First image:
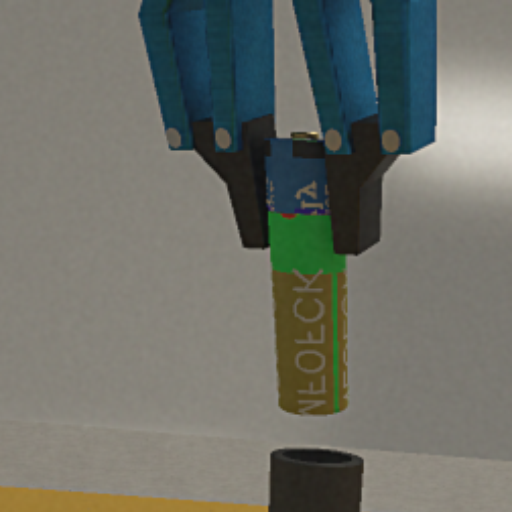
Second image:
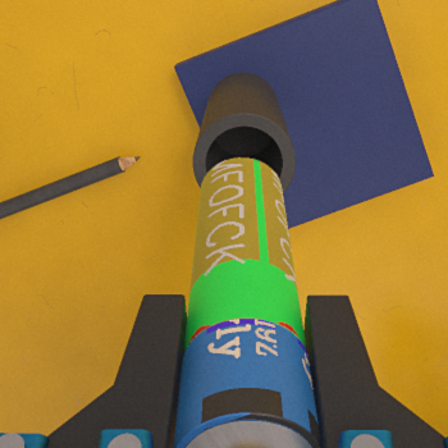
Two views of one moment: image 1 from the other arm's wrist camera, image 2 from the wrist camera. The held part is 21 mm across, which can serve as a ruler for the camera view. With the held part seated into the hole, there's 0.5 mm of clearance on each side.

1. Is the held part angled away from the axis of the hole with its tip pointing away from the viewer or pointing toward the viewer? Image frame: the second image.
toward

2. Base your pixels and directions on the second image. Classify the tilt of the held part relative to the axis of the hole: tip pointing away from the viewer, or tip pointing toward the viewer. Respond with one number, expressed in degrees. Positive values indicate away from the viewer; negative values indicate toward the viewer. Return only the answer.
-11

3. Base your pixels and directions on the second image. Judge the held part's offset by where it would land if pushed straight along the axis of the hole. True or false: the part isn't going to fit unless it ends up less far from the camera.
True

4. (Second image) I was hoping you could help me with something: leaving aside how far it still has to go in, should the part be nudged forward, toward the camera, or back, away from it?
forward

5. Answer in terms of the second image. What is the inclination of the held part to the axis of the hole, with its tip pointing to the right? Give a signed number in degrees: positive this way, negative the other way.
-1

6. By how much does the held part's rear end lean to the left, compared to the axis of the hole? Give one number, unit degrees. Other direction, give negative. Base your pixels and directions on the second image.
-1
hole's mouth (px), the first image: (317, 456)
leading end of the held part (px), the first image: (313, 406)
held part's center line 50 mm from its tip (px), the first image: (307, 224)
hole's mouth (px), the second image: (244, 163)
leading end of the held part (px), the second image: (241, 192)
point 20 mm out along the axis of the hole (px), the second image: (244, 189)
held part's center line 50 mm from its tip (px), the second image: (245, 350)
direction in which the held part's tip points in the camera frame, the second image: [-0.02, -0.41, 0.91]
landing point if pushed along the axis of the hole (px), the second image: (241, 172)
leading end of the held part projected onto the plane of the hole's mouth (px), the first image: (311, 456)

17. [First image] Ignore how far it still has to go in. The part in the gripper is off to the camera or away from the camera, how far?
To the camera, 2 mm.

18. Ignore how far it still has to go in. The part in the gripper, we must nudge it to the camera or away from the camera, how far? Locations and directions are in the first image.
Away from the camera, 2 mm.

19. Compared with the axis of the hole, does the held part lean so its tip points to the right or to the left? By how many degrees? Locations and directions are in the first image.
right, 5°
